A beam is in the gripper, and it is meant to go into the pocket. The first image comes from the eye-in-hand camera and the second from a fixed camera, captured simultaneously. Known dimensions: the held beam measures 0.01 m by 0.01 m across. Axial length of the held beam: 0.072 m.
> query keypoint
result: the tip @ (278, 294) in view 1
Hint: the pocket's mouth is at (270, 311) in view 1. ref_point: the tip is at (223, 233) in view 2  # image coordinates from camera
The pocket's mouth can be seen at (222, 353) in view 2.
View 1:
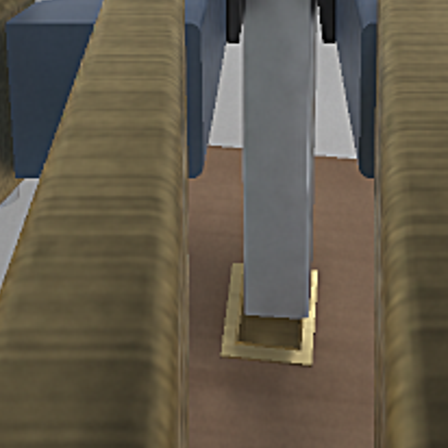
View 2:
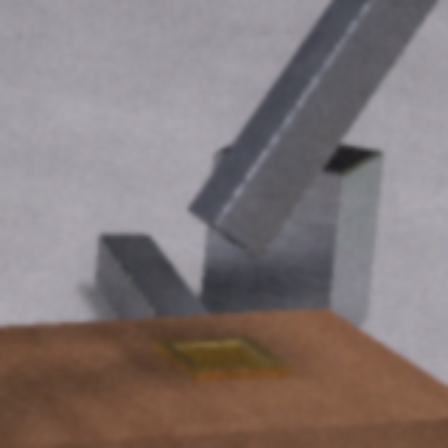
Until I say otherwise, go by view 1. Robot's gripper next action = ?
Swing the beam's upper end 35° toward the bottom of the picture, pivoting on its tip. Move the beam 1.3 mm to the left and 2.6 mm toward the top of the picture. Then push it straight in.

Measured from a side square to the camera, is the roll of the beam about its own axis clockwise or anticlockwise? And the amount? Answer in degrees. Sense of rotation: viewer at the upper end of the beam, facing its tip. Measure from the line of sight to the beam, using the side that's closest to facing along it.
clockwise, 5°
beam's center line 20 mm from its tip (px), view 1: (279, 182)
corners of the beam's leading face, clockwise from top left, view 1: (251, 271), (312, 276), (308, 319), (243, 314)
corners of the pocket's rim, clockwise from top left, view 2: (176, 344), (238, 341), (269, 362), (206, 366)
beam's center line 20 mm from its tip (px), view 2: (300, 123)
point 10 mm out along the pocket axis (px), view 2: (228, 290)
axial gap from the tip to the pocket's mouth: 19.3 mm
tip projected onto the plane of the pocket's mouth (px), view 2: (212, 357)
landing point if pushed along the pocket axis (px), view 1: (278, 327)

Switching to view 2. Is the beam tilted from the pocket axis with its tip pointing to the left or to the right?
left

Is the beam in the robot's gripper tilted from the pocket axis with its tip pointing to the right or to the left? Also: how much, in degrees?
left, 29°
